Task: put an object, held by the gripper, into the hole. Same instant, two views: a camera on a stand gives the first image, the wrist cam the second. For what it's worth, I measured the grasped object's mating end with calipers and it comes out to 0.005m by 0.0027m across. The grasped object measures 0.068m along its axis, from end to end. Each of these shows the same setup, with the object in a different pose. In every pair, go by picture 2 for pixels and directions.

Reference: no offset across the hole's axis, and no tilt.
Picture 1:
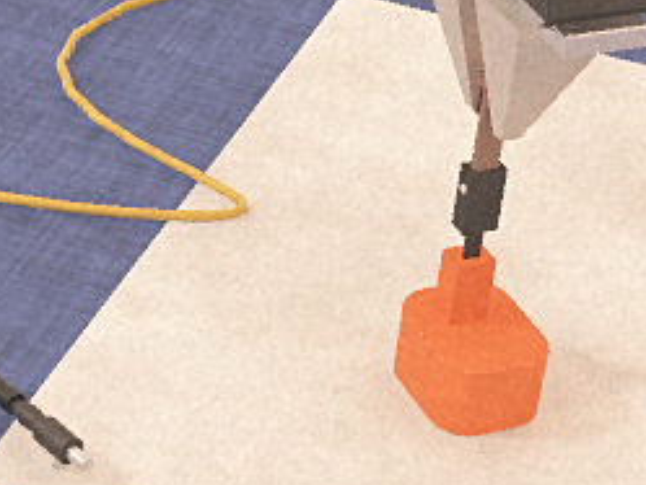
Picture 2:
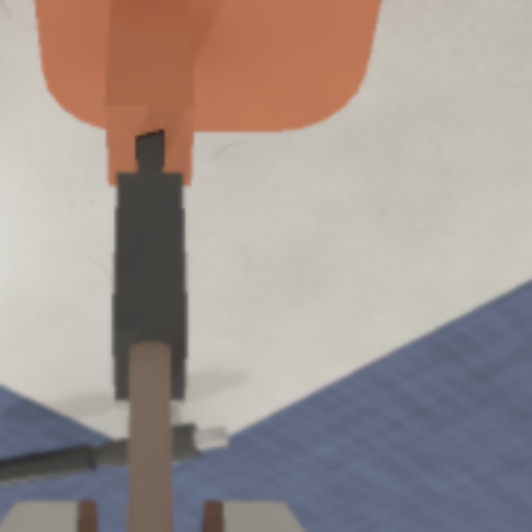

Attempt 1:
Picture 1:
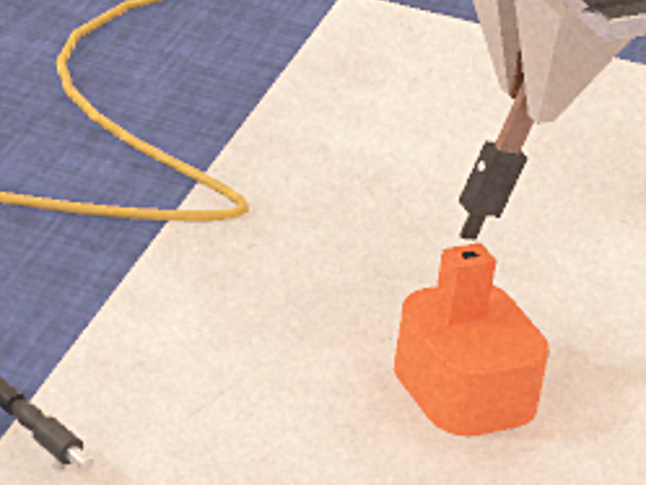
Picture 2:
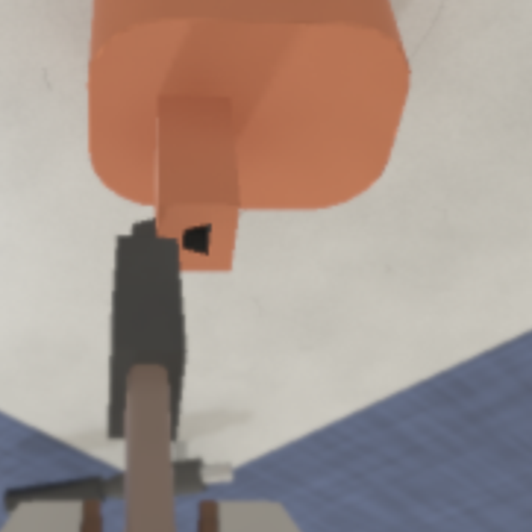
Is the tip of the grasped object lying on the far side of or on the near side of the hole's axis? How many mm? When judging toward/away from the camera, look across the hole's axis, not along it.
near side, 2.4 mm
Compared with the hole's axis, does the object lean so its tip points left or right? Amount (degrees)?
left, 1.4°
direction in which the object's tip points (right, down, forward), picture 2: [-0.02, -0.50, 0.87]

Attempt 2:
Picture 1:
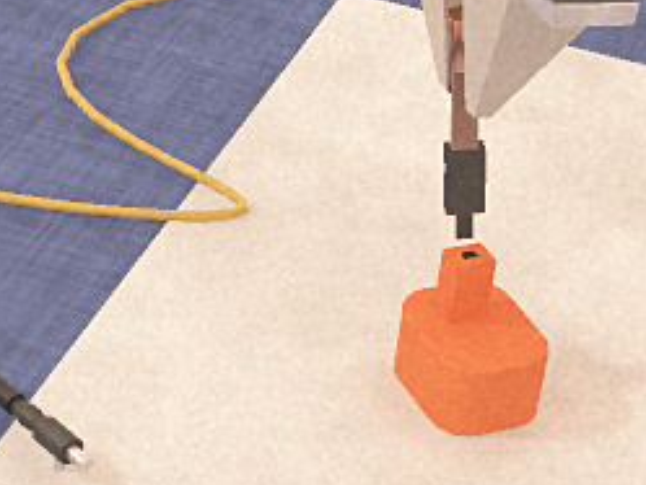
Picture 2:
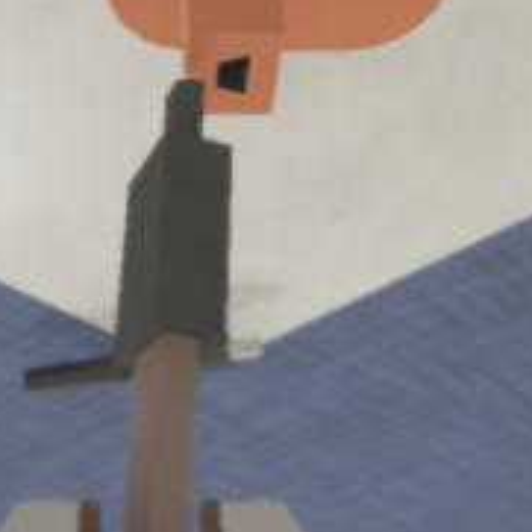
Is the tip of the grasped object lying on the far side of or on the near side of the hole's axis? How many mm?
near side, 1.0 mm
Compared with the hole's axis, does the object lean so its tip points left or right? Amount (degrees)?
right, 4.8°
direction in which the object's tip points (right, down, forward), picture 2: [0.07, -0.85, 0.51]
